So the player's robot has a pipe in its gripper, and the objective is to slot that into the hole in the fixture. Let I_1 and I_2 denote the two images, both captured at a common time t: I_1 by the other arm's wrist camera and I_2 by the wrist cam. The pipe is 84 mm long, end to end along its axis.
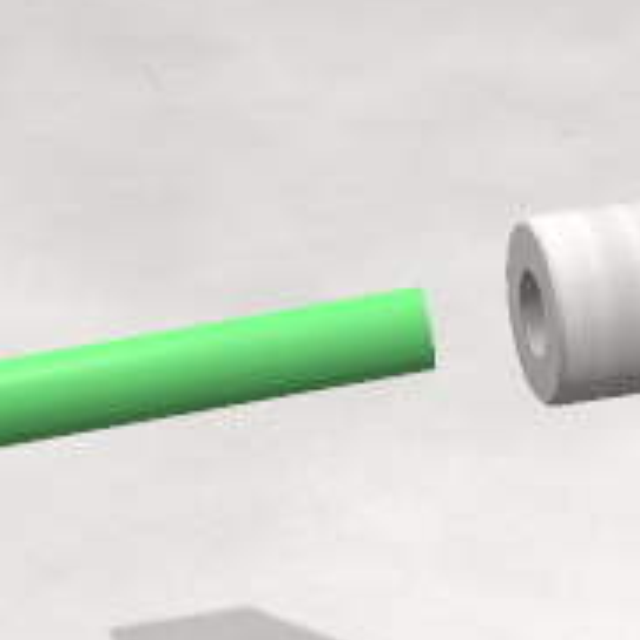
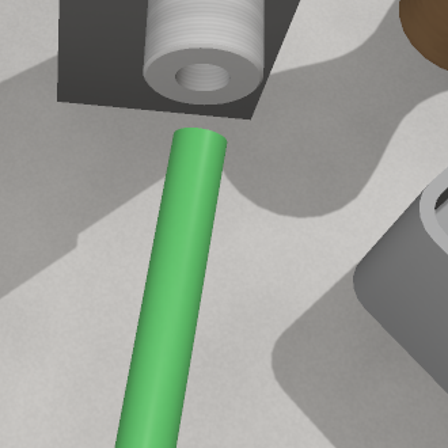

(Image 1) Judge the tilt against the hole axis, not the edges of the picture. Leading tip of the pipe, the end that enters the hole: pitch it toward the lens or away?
Away
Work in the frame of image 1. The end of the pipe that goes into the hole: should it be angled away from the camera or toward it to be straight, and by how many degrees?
Away from the camera, 8.4°
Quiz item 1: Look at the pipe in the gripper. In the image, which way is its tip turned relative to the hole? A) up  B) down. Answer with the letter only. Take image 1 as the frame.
A
